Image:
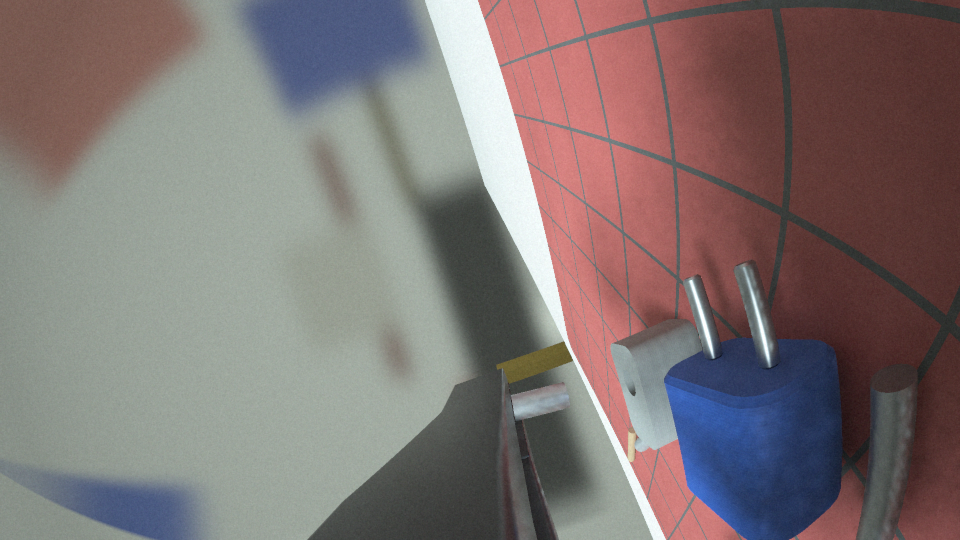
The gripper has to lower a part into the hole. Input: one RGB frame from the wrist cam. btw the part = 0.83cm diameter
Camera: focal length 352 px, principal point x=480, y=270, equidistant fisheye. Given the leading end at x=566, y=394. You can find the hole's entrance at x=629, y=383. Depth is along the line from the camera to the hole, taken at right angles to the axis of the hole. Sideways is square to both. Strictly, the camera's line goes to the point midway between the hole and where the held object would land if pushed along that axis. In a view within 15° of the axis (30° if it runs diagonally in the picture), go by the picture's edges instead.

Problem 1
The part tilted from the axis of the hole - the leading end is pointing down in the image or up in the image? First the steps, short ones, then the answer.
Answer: Leading end at x=566, y=394
10 mm back along its center line: x=535, y=402
If it were straight, that would be at x=535, y=405
The difference has a component of 2.7 px up in the image
At about 3.17 px/mm, that's 2.7 / 3.17 = 0.9 mm
Its back end leans asin(0.9 / 10) = 5° that way, so its leading end points down in the image
Answer: down
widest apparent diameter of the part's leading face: 26 px
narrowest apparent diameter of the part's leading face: 3 px
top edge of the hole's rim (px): x=624, y=369
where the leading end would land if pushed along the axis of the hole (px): x=624, y=371
